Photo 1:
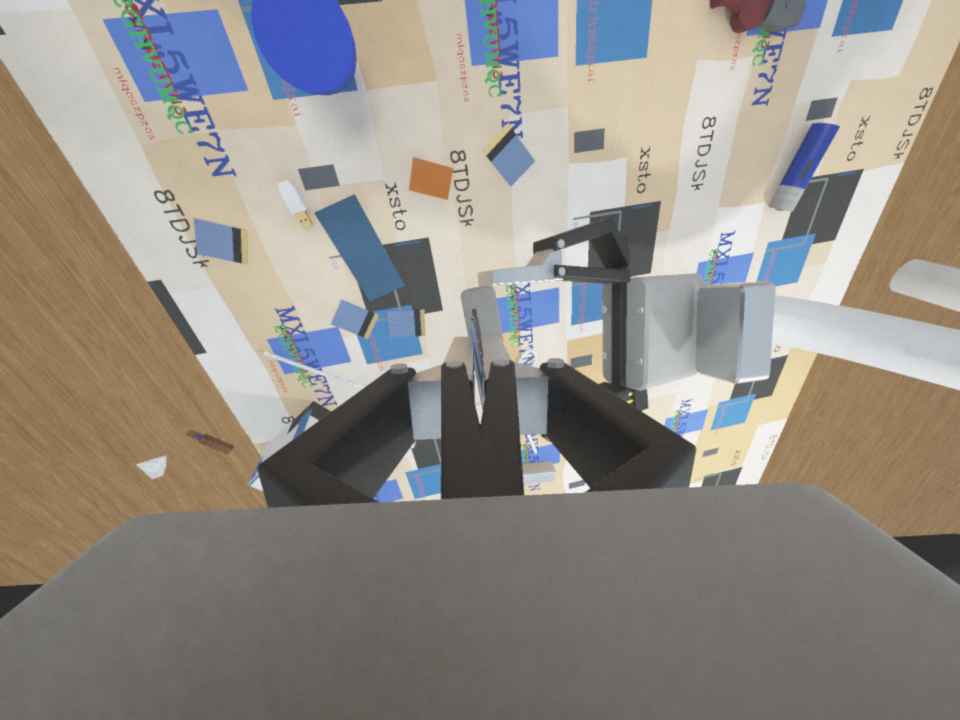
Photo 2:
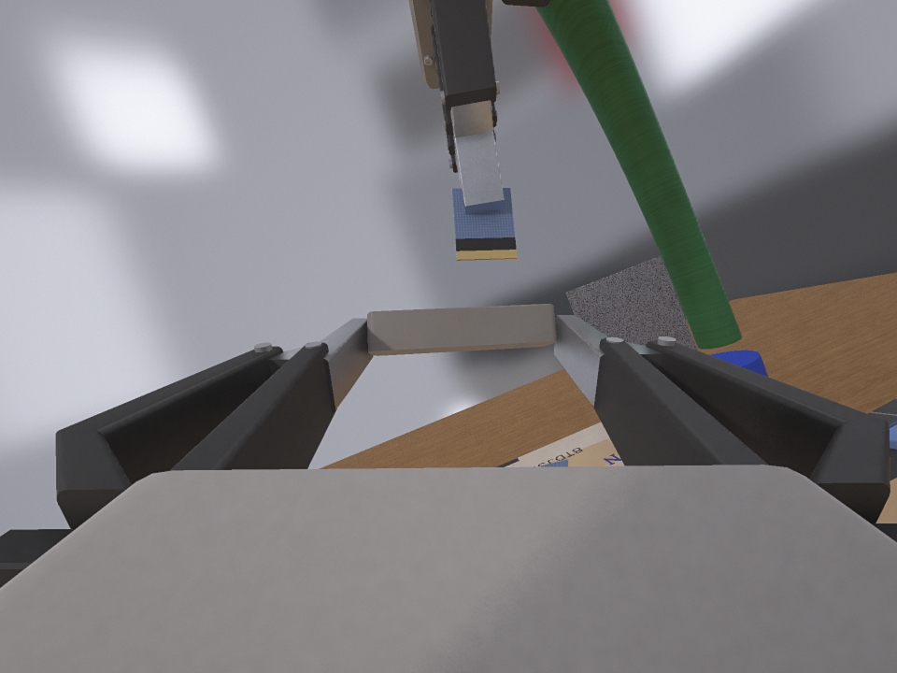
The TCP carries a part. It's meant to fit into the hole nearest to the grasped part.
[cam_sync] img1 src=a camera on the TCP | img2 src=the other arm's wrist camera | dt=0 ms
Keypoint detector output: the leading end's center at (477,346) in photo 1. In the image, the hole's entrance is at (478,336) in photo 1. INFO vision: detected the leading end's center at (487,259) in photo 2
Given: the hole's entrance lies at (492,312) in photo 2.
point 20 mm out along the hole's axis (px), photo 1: (478,343)
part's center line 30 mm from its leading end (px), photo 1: (477,363)
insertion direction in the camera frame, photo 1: [-0.03, -0.26, 0.97]
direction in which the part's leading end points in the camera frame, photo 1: [-0.03, -0.26, 0.97]
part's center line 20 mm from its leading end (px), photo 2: (483,218)
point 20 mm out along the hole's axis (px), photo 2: (488,269)
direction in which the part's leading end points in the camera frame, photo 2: [0.07, 0.99, -0.14]
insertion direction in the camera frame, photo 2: [0.07, 0.99, -0.14]
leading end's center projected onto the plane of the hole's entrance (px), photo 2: (491,312)
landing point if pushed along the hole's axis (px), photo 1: (478,336)

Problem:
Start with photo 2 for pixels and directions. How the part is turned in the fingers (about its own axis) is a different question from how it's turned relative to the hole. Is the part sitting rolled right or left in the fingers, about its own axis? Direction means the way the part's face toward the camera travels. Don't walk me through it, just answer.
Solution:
right

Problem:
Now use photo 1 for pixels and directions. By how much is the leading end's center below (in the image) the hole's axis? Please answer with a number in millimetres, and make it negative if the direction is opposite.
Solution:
+0.3
